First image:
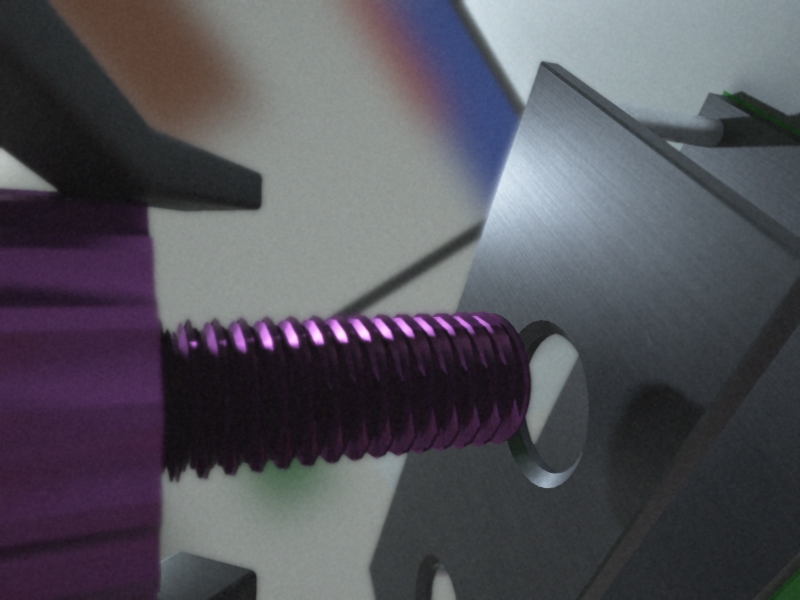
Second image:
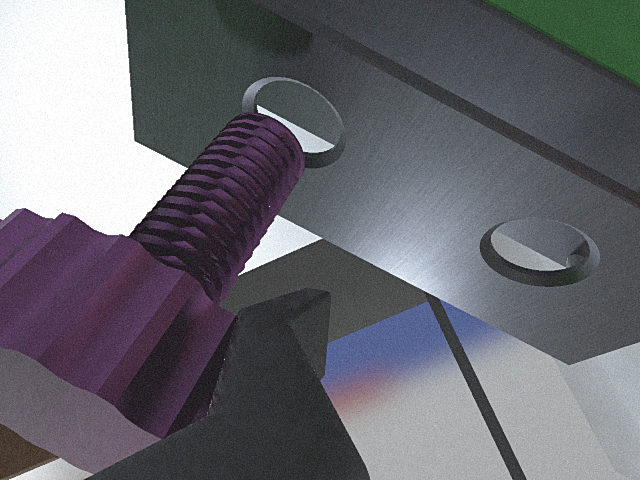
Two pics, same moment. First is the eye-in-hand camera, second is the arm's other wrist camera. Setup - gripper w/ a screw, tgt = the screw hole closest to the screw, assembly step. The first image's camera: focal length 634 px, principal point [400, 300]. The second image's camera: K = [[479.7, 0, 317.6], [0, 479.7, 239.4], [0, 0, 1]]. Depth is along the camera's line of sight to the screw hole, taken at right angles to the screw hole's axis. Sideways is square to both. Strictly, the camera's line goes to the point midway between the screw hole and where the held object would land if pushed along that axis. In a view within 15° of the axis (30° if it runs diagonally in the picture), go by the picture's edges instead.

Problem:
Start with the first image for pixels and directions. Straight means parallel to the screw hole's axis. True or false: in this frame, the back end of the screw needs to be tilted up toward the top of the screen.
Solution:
True

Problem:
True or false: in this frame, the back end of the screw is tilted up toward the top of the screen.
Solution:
False

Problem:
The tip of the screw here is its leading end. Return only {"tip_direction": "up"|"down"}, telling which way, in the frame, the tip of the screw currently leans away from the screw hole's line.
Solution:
{"tip_direction": "up"}

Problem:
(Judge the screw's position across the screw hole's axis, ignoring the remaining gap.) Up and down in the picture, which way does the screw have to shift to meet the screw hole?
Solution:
Down

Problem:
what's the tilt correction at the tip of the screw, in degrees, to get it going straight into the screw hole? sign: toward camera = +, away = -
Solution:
+7°

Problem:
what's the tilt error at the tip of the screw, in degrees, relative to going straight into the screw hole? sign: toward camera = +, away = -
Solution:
-7°
